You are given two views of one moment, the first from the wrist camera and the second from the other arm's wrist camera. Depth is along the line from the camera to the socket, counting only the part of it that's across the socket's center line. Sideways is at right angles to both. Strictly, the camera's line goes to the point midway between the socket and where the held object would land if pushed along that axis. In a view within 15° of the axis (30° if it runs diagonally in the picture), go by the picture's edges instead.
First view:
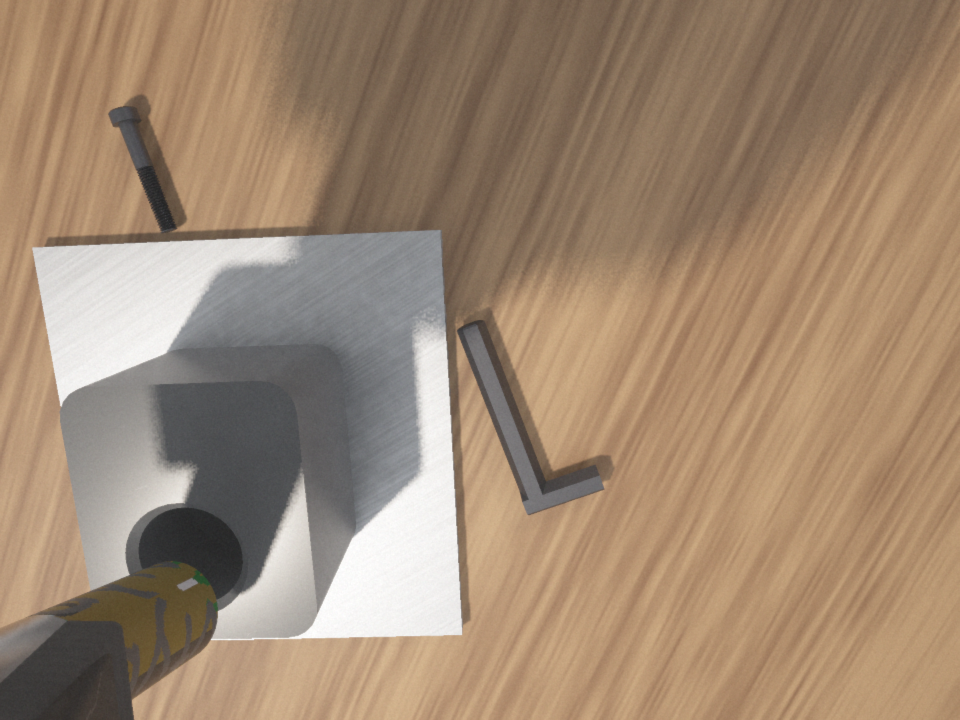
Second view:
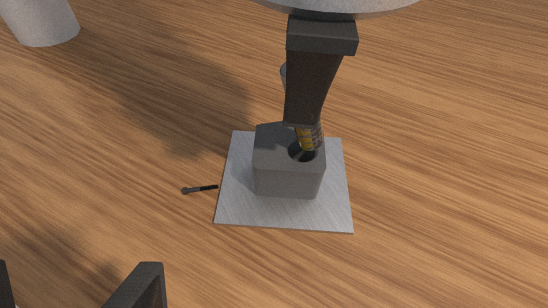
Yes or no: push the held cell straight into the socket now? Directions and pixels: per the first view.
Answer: No. Tilt the held cell's tail end 14.6° right and 6.9° farther from the camera, pivoting on its tip. Shift the held cell 4.2 mm left and 2.9 mm closer to the camera. Then push it straight in.
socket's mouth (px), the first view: (186, 560)
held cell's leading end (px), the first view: (172, 610)
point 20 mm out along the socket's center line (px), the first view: (131, 621)
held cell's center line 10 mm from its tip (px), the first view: (137, 629)
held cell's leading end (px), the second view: (310, 140)
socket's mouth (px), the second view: (301, 149)
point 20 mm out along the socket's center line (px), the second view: (305, 130)
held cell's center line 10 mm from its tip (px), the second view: (308, 132)
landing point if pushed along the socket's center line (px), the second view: (308, 148)
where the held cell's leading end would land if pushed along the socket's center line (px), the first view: (195, 583)
